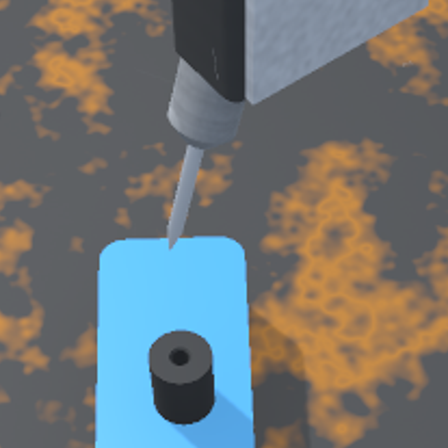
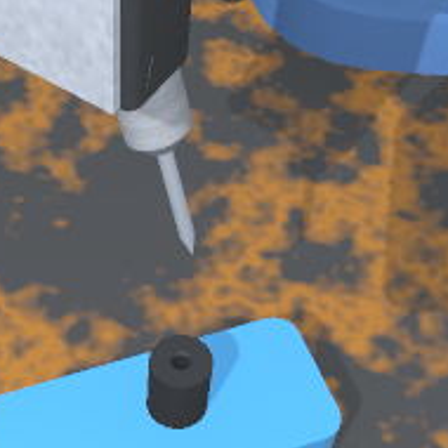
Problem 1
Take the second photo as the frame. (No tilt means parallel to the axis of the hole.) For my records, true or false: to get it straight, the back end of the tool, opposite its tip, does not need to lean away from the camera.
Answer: True
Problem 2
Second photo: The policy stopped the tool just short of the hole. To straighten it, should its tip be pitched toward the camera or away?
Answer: Its tip should be pitched away from the camera.
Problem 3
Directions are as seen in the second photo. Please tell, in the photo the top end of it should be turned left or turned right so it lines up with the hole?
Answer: right
